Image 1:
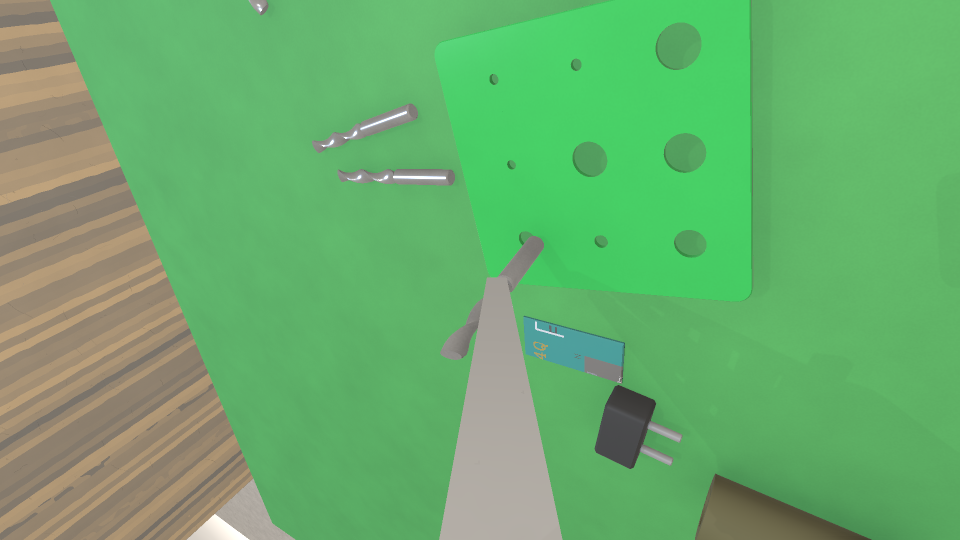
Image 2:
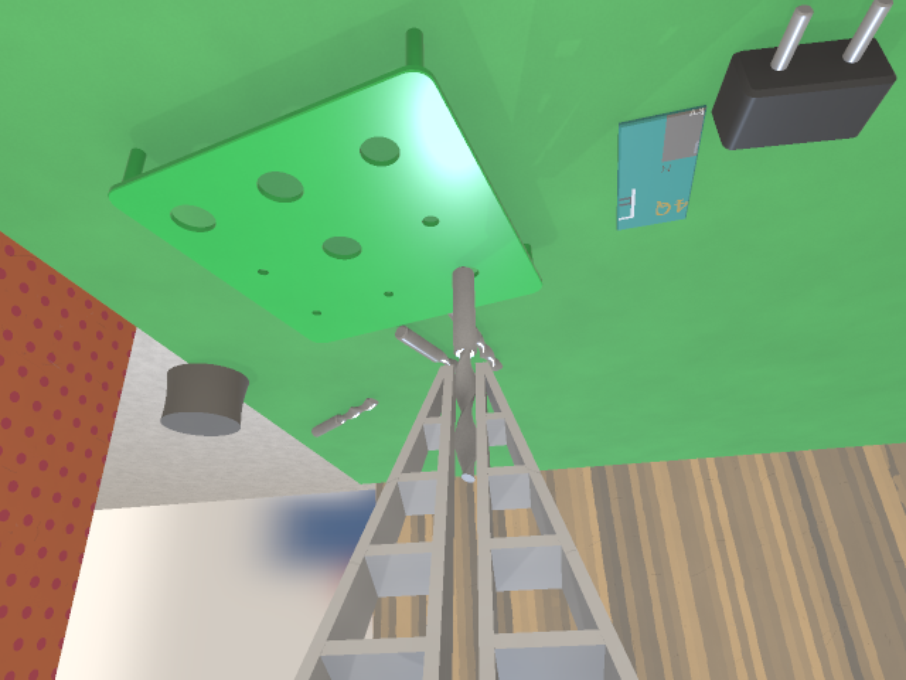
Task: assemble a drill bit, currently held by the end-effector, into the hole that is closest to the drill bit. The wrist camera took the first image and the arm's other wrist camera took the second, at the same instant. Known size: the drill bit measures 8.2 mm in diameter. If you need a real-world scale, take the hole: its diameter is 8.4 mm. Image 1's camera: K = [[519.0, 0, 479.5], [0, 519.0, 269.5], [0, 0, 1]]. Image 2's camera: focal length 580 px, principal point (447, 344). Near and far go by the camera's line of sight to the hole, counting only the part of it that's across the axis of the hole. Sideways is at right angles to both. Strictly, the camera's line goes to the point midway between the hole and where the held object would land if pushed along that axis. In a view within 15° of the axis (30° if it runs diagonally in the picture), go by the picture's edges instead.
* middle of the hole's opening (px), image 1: (526, 239)
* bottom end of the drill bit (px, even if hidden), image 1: (536, 243)
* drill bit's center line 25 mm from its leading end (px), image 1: (515, 270)
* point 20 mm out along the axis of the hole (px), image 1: (505, 259)
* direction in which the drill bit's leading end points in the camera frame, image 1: [0.43, -0.49, 0.76]
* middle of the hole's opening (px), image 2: (468, 273)
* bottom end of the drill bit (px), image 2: (463, 272)
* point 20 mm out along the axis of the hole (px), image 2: (470, 317)
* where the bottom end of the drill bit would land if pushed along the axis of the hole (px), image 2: (462, 264)
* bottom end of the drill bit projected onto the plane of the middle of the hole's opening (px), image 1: (539, 240)
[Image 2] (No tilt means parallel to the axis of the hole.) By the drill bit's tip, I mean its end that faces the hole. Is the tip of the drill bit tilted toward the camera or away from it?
away
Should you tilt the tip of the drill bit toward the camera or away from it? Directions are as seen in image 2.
toward
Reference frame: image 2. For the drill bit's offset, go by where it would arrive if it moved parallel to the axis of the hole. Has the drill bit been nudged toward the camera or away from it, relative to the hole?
Toward it
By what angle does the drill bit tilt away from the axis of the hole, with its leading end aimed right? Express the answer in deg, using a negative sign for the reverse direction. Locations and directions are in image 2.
1
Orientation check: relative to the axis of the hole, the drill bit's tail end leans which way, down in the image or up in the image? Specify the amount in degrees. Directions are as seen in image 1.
4 deg down
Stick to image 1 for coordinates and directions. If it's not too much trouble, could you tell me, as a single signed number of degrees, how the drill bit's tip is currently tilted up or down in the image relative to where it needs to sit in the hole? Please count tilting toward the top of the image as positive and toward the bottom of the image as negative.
+4°
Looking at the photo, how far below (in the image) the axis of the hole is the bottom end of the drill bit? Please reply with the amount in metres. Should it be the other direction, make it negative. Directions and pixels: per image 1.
0.0041
